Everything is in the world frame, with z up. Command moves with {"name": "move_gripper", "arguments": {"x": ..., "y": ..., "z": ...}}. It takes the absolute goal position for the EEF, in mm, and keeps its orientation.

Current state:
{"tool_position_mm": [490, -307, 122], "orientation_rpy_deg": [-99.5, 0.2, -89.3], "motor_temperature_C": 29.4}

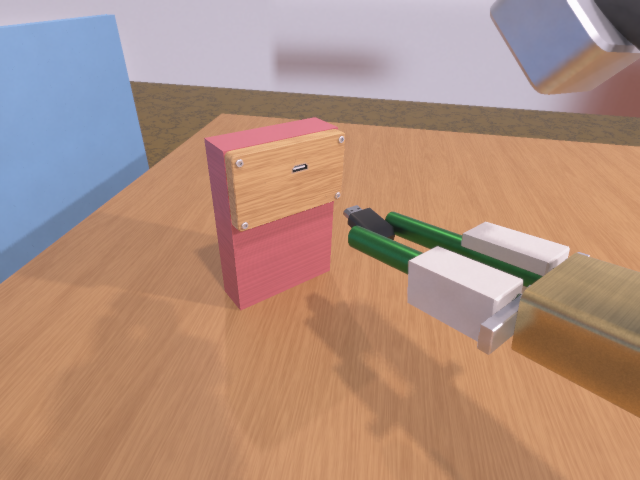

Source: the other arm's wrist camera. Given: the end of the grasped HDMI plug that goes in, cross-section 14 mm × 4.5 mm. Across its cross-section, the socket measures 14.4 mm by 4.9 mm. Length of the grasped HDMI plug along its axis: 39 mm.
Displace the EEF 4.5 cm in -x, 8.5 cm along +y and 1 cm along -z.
{"name": "move_gripper", "arguments": {"x": 445, "y": -222, "z": 112}}
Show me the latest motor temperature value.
29.4 C
